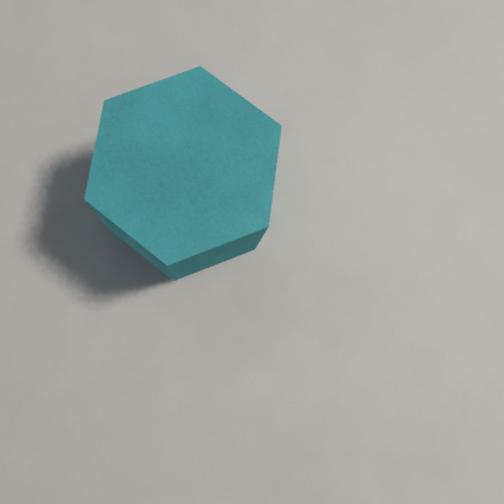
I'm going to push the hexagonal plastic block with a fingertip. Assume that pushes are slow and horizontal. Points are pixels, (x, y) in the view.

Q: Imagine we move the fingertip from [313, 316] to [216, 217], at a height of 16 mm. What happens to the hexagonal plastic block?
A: It slides along with almost no turn.
